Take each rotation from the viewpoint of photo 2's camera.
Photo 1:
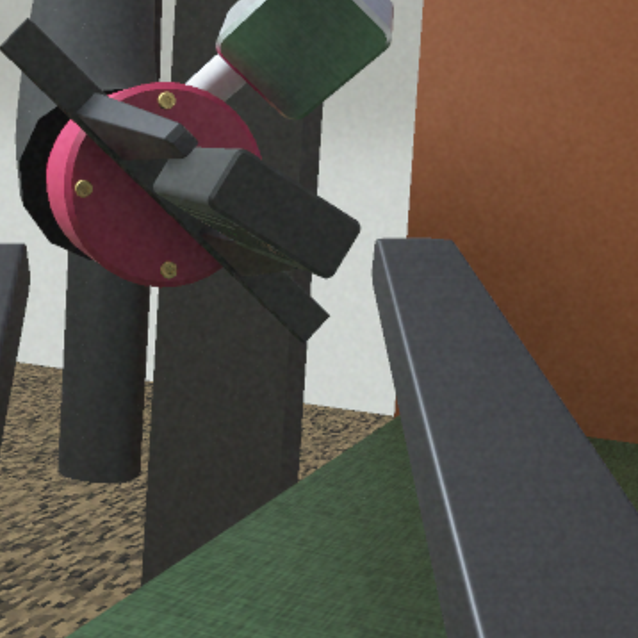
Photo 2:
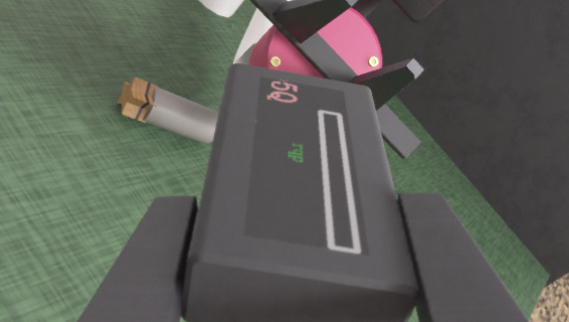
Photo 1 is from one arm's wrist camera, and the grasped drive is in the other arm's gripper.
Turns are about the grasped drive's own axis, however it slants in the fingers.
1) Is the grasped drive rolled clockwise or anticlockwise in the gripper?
Clockwise

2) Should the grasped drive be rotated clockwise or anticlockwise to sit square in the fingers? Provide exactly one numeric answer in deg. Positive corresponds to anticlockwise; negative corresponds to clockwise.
+12

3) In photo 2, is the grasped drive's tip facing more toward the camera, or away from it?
Away
